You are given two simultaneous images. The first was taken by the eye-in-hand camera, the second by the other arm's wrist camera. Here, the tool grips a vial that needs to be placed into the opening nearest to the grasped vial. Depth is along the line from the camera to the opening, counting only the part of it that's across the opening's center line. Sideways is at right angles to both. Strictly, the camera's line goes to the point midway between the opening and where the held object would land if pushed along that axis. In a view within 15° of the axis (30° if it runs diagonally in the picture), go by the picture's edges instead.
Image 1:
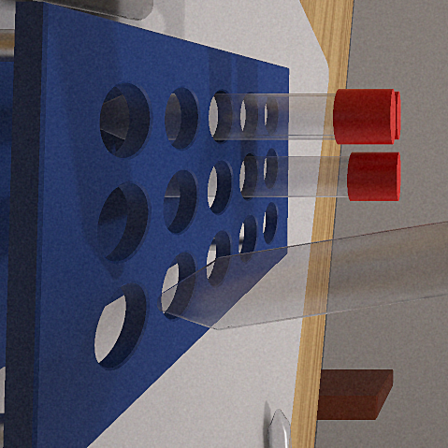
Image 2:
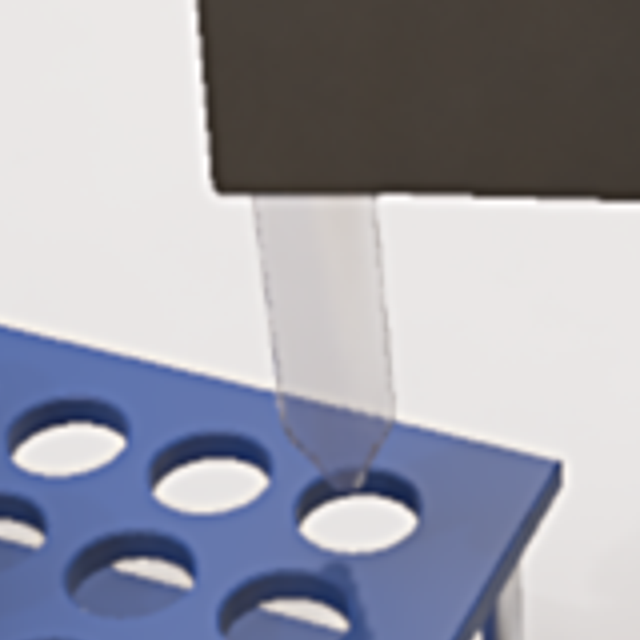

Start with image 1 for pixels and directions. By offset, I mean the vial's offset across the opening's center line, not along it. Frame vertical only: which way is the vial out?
Toward the top
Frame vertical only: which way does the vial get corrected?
Toward the bottom
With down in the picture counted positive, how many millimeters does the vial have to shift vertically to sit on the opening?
4 mm
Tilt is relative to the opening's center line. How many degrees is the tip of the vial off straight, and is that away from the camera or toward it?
6.0°, away from the camera
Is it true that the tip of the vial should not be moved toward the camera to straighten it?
No
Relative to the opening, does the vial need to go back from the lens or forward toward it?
Back from the lens, 3 mm.
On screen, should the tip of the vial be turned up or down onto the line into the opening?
up
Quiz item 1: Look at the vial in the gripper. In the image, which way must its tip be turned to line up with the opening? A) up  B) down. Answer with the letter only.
A
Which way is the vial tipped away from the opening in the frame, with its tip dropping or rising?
dropping
